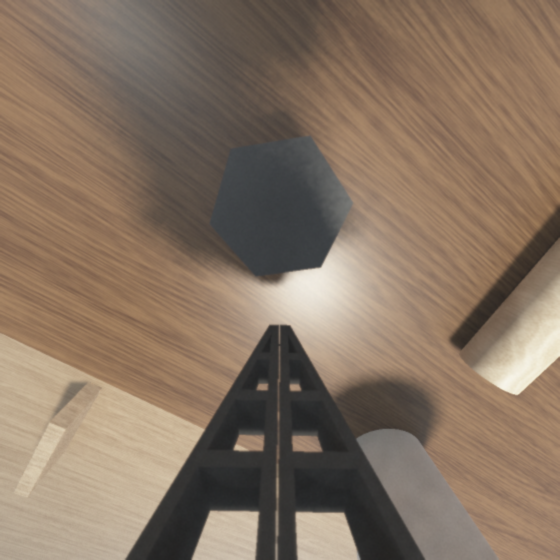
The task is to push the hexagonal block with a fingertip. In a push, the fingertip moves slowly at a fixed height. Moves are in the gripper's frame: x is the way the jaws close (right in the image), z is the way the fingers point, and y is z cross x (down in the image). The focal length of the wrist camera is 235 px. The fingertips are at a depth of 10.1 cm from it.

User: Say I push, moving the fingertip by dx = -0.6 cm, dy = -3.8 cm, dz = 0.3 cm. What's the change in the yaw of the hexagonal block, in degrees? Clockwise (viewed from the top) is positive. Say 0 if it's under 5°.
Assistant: 12

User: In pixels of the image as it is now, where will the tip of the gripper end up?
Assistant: (265, 243)

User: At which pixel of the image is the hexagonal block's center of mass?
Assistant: (280, 208)

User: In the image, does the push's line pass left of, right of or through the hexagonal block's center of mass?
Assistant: Left of it
